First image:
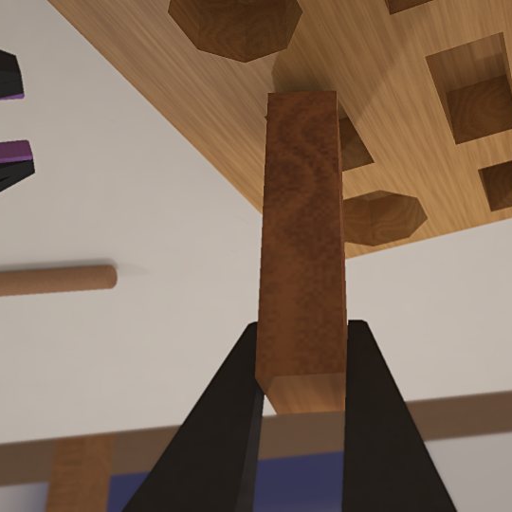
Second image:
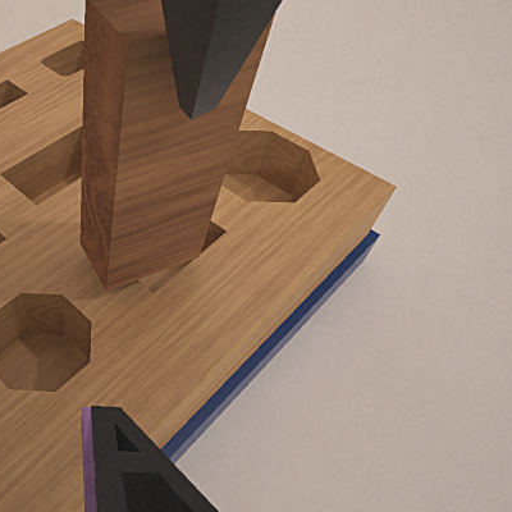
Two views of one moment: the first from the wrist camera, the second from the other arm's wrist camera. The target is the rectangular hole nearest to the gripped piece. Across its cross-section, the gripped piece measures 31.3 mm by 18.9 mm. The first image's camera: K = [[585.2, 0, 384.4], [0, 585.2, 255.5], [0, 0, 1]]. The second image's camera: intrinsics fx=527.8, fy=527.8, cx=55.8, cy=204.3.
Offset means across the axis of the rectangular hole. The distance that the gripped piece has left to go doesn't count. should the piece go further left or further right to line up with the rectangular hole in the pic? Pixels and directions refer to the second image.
further right

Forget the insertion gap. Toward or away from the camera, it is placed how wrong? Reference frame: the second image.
Too much toward the camera

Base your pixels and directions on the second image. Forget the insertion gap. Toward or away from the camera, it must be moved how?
Away from the camera

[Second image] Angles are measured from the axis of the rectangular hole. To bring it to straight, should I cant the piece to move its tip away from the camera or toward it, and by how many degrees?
Tip toward the camera, 2°

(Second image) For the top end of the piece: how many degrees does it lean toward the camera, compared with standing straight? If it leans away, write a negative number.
+2°

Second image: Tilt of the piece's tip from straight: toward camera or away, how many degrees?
Away, 2°

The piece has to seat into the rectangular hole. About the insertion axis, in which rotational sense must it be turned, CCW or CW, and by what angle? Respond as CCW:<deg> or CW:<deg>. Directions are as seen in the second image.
CCW:19
